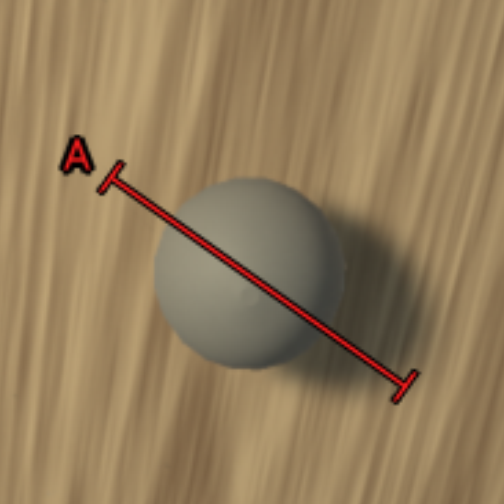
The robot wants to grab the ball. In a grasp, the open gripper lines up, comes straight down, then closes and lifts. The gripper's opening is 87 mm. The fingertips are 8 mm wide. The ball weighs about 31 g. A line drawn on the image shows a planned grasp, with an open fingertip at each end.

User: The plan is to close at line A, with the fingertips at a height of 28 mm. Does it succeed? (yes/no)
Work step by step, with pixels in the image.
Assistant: Open fingertips: (111, 177) and (405, 386)
Way in: clear.
The fingers overlap it by 18 mm from their tips.
Width at the pads: 44 mm
Once gripped, the pads press on it about 10° from head-on.
Weight: about 31 g
Center of mass: (249, 274), 1 mm horizontally from the middle of where it's gripped
The pads can hold that.
Answer: yes
